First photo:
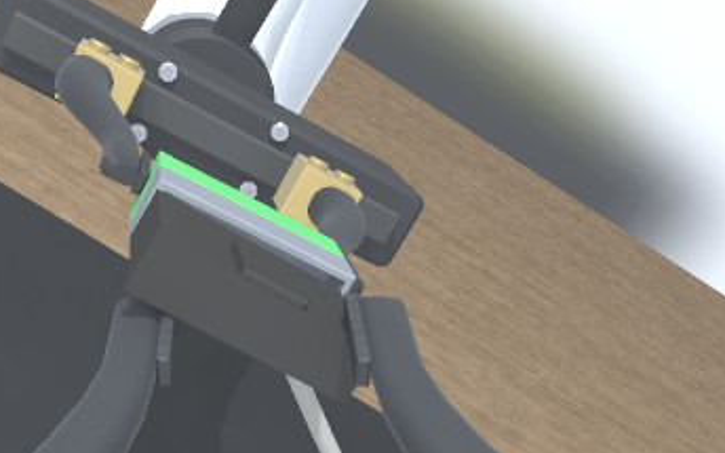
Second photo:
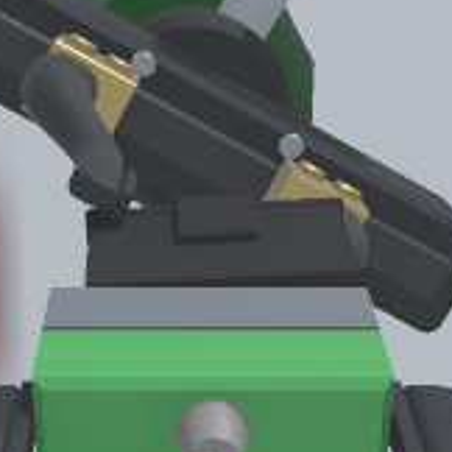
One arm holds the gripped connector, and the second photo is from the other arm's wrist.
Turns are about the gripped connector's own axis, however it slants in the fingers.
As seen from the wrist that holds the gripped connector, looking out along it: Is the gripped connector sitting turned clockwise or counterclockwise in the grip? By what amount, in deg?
Clockwise, 31°
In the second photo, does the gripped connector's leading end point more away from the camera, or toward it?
Toward
